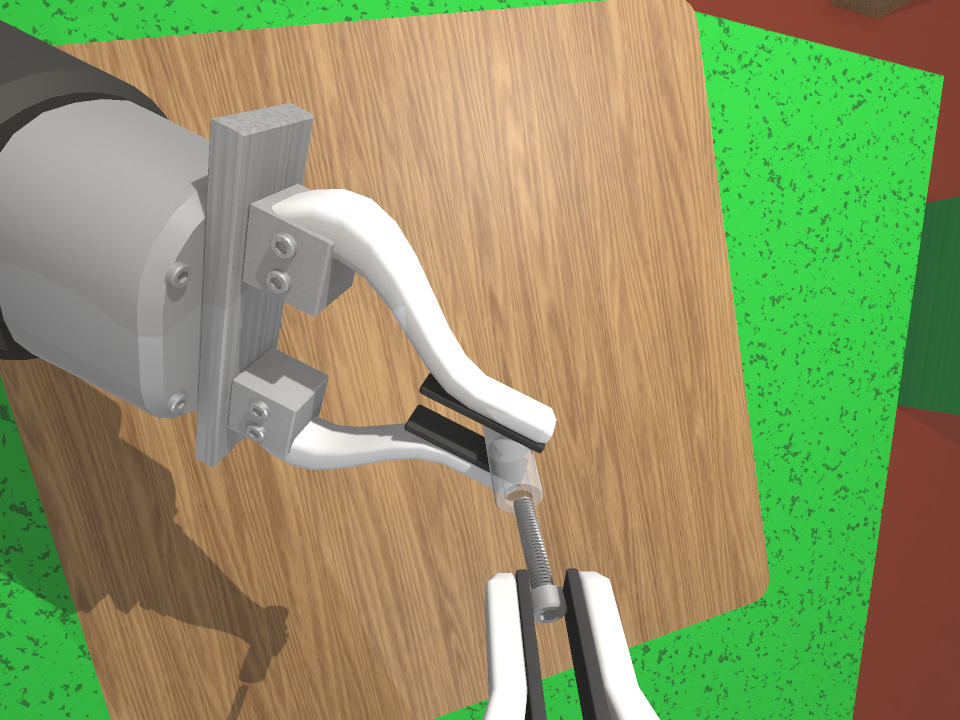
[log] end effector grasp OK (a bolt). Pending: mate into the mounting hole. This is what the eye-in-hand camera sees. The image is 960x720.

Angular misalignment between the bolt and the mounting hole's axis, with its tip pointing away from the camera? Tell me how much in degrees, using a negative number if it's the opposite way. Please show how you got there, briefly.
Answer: Tip at [523, 502]
20 mm back along its center line: [546, 602]
If it were straight, that would be at [543, 601]
The difference has a component of 1.2 px further from the camera
At about 3.08 px/mm, that's 1.2 / 3.08 = 0.4 mm
Its back end leans asin(0.4 / 20) = 1° that way, so its tip points nearer to the camera
Answer: -1
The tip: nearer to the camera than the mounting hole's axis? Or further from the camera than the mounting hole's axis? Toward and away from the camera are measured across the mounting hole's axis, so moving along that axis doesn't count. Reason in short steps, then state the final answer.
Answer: Tip at [523, 502], mounting hole at [519, 499]
Gap along the axis ≈ 3.3 mm
Pushed straight in, it lands at [520, 489]
Its miss has a component of 9.5 px nearer to the camera
Scale that way ≈ 3.16 px/mm
Offset = 9.5 / 3.16 = 3.0 mm
Answer: nearer
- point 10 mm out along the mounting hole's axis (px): [527, 542]
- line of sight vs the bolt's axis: 54°
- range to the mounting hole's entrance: 10.9 cm
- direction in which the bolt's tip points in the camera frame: [-0.12, -0.61, 0.78]
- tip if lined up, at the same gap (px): [521, 512]
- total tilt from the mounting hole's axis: 2°
